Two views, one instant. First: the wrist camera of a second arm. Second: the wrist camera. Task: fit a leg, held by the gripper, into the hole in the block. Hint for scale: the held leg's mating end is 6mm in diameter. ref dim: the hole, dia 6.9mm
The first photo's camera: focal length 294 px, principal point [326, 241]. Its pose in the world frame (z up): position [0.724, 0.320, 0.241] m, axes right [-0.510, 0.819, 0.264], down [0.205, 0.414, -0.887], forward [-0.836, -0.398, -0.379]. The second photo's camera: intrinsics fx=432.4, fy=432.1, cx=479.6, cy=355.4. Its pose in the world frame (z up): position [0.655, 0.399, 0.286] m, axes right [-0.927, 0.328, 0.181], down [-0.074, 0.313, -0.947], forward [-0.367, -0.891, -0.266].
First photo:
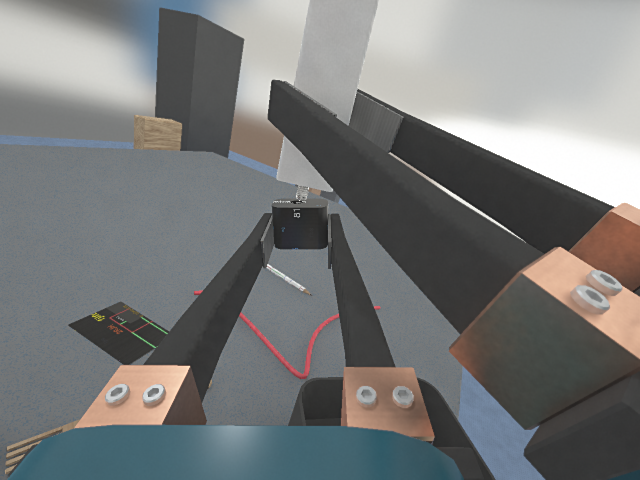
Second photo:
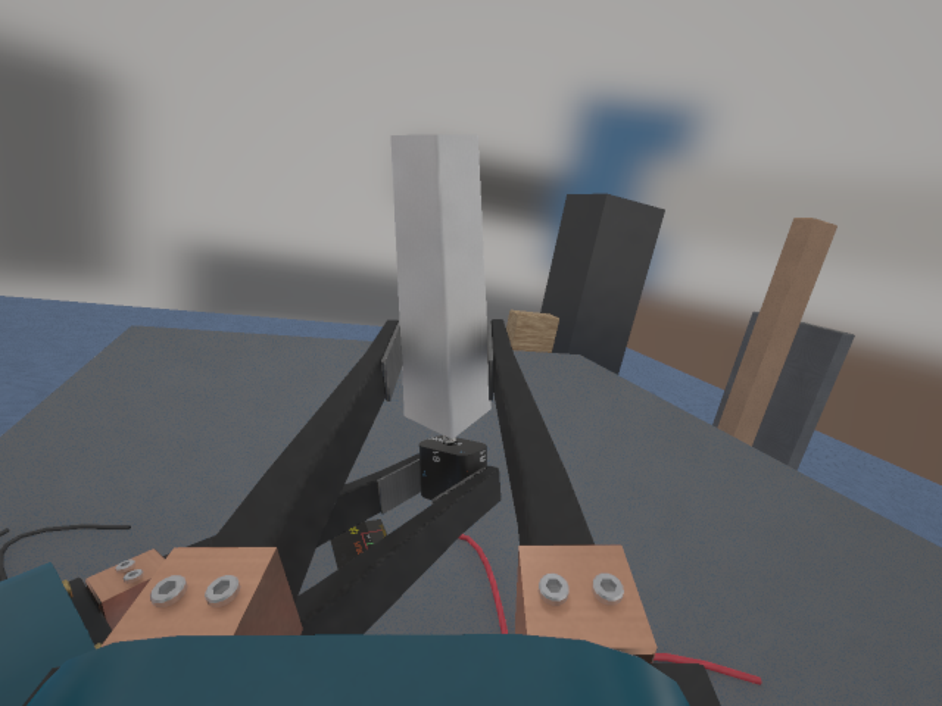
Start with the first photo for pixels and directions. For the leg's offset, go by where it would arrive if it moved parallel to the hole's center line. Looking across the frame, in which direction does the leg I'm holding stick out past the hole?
To the right.
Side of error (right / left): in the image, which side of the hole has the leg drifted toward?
Right
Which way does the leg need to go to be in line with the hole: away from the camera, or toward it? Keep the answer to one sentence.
It needs to go away from the camera.
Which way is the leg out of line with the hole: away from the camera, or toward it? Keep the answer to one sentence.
It is out of line toward the camera.
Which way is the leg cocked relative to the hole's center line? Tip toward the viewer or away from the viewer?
Away
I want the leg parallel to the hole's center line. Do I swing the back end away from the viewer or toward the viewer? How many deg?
Away, 17°
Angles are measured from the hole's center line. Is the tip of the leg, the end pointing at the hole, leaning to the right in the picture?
No
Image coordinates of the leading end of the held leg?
[301, 198]
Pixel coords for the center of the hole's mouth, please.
[296, 202]
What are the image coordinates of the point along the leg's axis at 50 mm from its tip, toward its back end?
[322, 99]
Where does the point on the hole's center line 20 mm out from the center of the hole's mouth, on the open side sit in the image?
[295, 164]
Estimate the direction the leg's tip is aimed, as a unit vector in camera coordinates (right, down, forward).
[-0.23, 0.75, 0.62]
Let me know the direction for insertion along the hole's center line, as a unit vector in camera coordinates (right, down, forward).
[-0.01, 0.92, 0.39]
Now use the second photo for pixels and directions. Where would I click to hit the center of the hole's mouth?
[450, 443]
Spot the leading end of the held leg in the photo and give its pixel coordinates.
[449, 439]
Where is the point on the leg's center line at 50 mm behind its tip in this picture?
[444, 335]
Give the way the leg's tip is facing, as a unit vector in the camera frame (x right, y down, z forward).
[0.01, 0.89, 0.46]
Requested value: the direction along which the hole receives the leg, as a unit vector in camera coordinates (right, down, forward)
[0.02, 0.99, 0.11]
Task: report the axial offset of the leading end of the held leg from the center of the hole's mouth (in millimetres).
3.3 mm
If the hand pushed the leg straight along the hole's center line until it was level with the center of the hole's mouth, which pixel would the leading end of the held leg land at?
[449, 446]
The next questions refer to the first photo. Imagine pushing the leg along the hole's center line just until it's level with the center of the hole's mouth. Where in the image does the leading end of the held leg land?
[301, 204]
